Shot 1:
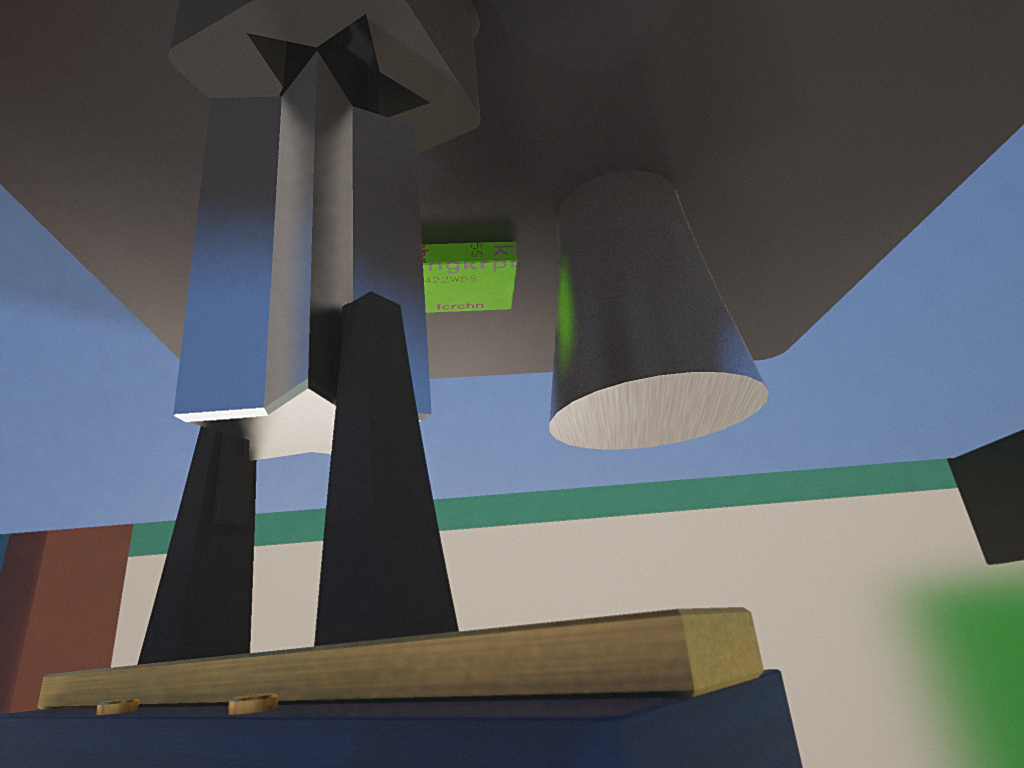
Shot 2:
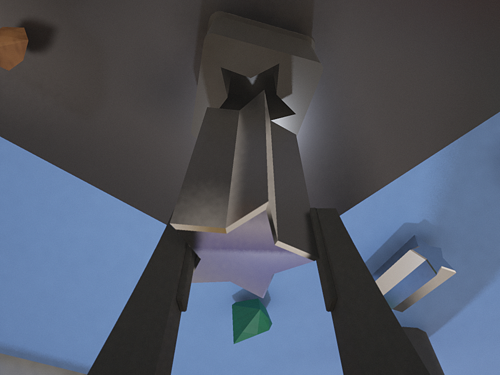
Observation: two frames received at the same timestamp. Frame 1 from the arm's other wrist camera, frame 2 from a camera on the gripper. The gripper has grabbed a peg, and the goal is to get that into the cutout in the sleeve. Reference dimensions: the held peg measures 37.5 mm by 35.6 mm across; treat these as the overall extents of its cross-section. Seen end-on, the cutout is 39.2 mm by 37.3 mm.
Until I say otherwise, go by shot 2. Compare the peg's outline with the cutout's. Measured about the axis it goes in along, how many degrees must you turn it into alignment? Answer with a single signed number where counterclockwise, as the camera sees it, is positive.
-14 degrees

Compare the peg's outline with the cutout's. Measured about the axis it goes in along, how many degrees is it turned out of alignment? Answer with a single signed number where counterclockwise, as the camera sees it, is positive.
+14 degrees

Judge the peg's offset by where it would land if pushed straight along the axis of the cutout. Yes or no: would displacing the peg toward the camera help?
Yes

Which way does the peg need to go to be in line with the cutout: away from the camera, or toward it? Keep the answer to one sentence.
It needs to go toward the camera.

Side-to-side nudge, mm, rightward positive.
1.5 mm
